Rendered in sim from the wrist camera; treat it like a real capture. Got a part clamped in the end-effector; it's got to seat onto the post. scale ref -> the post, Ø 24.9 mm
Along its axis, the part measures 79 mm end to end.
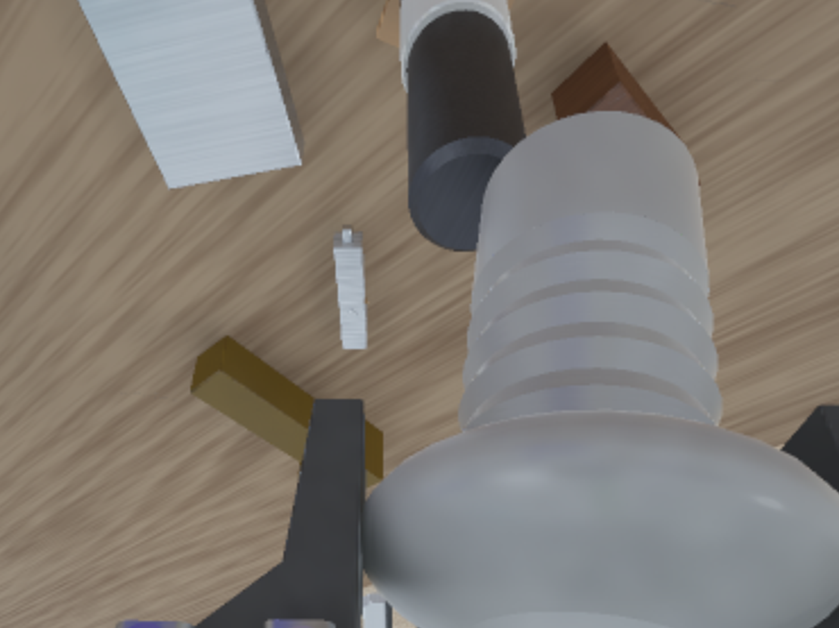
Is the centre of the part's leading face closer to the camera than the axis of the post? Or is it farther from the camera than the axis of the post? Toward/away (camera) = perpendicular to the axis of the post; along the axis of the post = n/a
closer

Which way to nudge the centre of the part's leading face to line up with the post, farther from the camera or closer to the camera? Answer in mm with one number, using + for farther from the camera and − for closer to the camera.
3.0

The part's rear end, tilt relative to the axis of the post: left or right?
left

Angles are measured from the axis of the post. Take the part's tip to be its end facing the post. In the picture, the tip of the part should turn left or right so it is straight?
left

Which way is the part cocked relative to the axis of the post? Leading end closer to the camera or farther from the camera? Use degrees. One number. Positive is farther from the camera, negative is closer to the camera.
-1
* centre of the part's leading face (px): (584, 210)
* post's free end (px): (471, 205)
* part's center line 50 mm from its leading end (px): (582, 451)
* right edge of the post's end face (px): (524, 189)
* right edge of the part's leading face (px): (697, 190)
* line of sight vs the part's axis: 38°
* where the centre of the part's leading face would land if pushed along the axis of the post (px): (572, 160)
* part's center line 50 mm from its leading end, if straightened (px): (640, 440)
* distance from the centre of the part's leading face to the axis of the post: 19.9 mm
